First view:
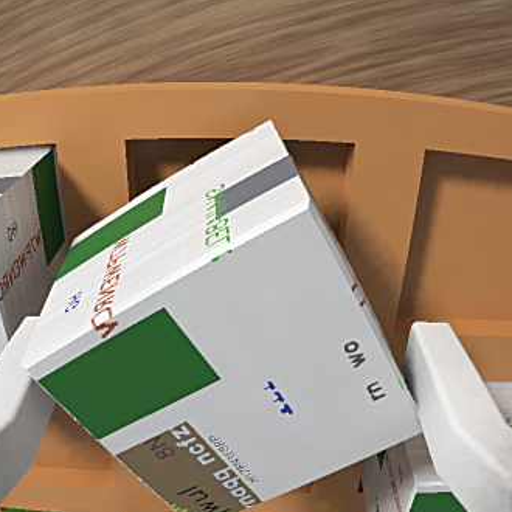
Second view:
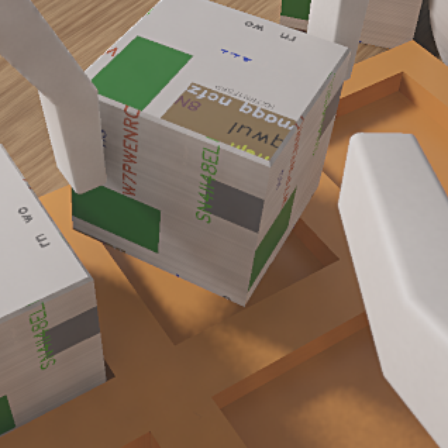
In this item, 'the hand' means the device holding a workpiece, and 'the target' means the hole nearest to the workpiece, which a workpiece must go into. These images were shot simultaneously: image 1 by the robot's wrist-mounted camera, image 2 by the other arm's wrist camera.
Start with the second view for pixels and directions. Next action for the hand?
Swing the workpiece's back end 3.6° left and 2.7° to the near side, pivoting on its leading end. Turn it 30.6° clockwise, as seen from its back end. Move the workpiece 2.1 mm right and 1.3 mm to the far side. Then push it straight in.
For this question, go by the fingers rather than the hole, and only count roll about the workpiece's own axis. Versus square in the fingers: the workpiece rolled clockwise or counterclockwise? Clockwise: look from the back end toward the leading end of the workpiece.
Counterclockwise
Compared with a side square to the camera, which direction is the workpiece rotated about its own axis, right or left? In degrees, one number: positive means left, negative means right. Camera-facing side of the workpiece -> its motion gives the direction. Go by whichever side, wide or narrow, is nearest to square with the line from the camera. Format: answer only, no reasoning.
+22.4
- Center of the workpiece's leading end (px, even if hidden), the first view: [226, 264]
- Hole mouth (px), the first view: [238, 241]
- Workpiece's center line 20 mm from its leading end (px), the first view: [230, 309]
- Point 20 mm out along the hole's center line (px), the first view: [236, 279]
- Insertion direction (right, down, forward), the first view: [-0.02, -0.60, 0.80]
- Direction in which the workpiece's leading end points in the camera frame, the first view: [-0.10, -0.60, 0.79]
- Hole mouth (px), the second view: [206, 235]
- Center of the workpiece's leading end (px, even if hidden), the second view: [200, 209]
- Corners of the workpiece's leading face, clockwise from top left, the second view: [164, 129], [314, 188], [242, 305], [76, 230]
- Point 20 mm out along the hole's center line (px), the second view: [207, 188]
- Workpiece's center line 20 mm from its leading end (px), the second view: [205, 156]
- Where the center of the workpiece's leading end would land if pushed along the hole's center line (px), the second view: [199, 238]
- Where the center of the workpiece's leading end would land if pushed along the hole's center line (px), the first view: [228, 241]
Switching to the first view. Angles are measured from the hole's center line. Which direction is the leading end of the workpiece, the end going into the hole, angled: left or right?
left
